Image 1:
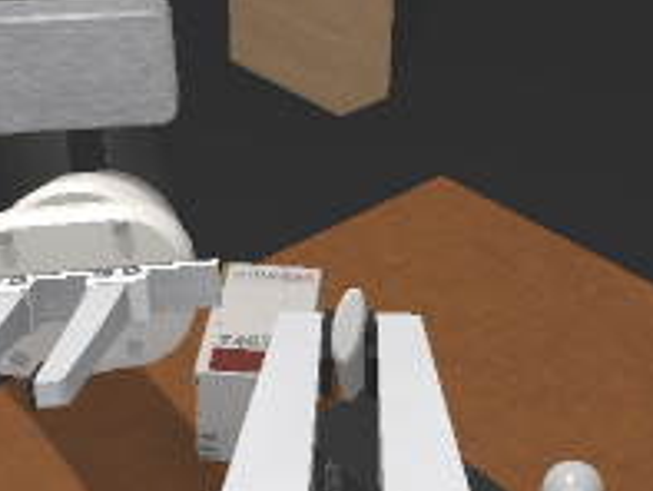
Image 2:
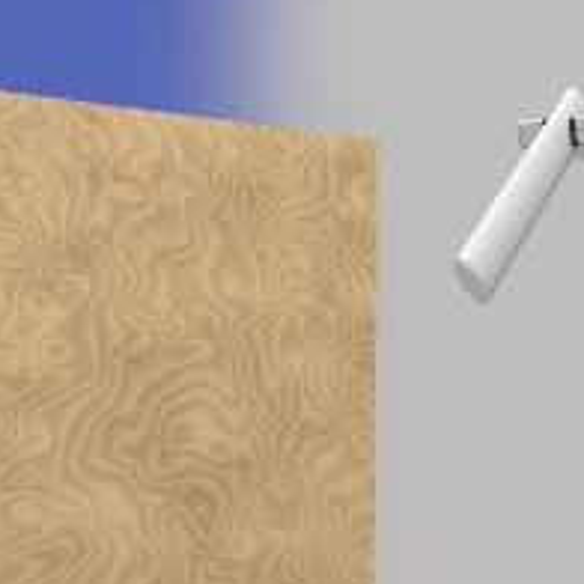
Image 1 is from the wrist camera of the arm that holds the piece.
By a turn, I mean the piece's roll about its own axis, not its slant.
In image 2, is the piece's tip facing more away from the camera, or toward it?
Toward
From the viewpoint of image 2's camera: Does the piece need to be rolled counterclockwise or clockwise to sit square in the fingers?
Clockwise
